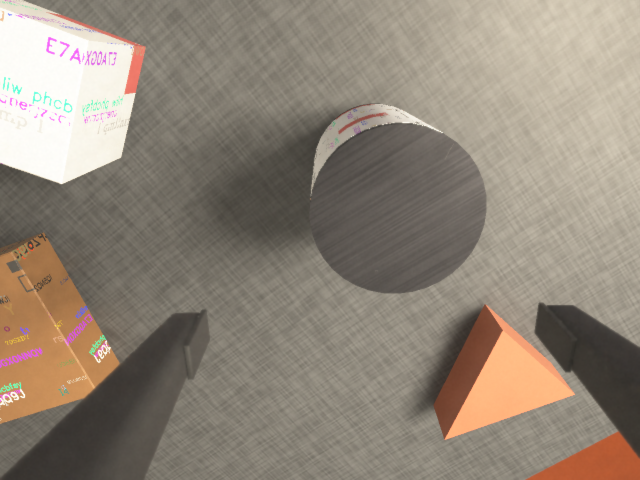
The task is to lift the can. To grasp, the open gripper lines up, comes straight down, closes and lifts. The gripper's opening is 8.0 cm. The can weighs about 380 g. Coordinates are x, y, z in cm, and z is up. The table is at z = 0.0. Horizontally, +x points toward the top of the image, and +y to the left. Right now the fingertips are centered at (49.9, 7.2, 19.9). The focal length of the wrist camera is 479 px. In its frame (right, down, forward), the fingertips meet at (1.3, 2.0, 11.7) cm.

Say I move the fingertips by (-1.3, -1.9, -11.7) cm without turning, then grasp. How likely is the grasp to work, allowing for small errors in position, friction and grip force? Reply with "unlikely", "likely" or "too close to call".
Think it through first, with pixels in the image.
Open fingertips: (304, 225) and (471, 221)
Their height above the table: 8.2 cm
Way in: clear.
The fingers overlap it by 2.8 cm from their tips.
Width at the pads: 7.0 cm
Once gripped, the pads press on it about 15° from head-on.
Weight: about 380 g
Center of mass: (382, 183), 1.3 cm horizontally from the middle of where it's gripped
The pads can hold that.
Answer: likely
